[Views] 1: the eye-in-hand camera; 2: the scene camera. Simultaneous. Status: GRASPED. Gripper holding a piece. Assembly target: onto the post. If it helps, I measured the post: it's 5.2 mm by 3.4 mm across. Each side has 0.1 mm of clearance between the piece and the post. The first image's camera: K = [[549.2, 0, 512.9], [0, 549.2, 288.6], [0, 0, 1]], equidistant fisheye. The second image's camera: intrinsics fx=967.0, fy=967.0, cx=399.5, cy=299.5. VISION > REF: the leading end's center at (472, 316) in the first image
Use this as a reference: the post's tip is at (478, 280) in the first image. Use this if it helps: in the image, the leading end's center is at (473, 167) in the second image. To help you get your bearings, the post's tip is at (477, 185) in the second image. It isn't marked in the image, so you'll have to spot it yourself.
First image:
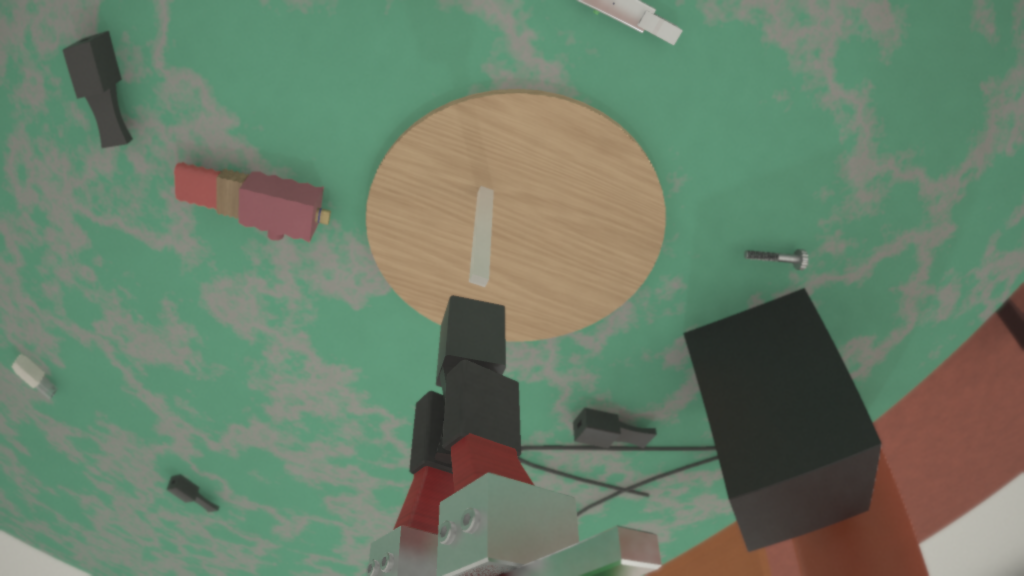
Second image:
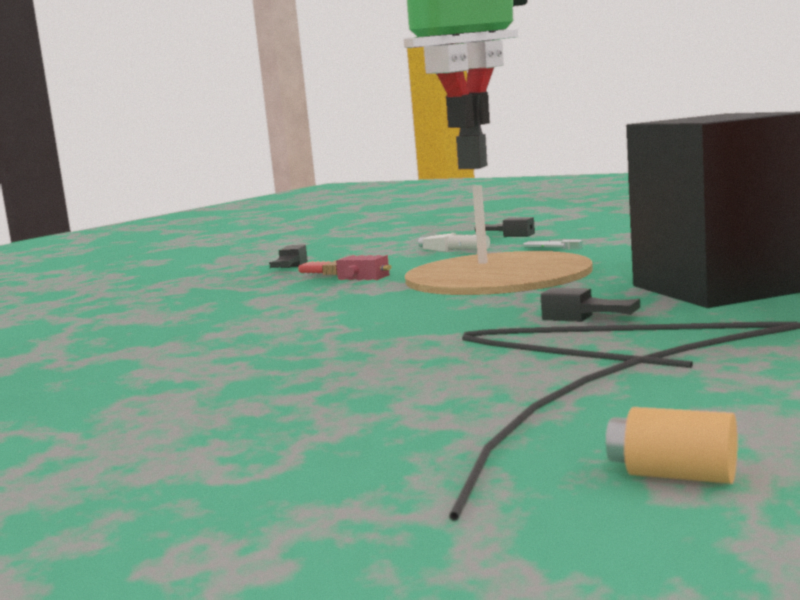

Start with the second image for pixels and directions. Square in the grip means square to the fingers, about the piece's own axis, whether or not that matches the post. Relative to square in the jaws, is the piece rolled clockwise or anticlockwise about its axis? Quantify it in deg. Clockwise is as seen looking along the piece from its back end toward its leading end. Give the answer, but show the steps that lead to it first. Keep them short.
Across its leading end, its midline runs from (461, 167) to (484, 167)
Square in the fingers, that would run from (464, 167) to (482, 168)
So it's rolled about 19° anticlockwise
=> anticlockwise, 19°

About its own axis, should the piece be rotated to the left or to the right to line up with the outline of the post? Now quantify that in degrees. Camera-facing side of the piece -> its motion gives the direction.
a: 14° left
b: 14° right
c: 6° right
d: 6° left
d

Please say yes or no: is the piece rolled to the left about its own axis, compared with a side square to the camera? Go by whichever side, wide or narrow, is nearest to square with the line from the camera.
yes

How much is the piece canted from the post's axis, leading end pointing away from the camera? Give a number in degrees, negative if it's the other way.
3

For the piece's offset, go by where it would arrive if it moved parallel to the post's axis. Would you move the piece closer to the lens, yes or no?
No

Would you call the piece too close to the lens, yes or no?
Yes

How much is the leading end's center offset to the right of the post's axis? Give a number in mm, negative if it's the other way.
-1.8

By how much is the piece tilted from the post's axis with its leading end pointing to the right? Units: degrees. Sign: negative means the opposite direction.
-1

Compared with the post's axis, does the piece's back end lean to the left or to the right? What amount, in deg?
right, 1°

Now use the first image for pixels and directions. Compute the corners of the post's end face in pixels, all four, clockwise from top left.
(472, 274), (489, 279), (485, 287), (468, 282)

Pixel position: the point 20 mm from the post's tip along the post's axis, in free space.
(475, 327)

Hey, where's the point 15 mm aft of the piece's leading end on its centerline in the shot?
(470, 356)

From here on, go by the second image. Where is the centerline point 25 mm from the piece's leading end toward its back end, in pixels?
(470, 129)

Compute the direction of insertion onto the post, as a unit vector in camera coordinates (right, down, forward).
[0.09, 0.98, 0.20]

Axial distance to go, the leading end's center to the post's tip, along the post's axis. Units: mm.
12.3 mm

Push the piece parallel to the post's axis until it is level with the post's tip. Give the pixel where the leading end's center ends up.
(474, 186)

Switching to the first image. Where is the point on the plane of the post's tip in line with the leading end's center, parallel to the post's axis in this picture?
(474, 288)

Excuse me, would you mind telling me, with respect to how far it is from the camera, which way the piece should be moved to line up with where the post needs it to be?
Nearer the camera

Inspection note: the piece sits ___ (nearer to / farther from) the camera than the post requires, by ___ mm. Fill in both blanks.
Farther from, 3.1 mm
